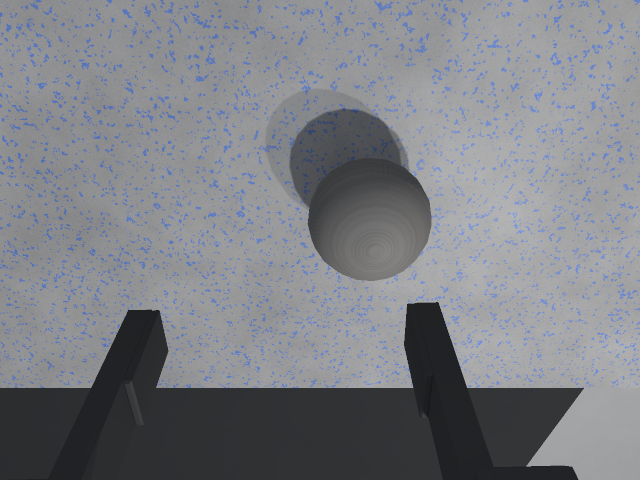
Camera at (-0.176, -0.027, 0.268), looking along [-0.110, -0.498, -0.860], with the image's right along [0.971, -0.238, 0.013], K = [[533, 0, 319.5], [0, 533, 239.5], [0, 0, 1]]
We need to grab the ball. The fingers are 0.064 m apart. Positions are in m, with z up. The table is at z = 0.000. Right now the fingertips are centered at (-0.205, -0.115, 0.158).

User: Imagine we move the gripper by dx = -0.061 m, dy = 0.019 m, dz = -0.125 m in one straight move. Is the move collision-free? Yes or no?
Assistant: Yes
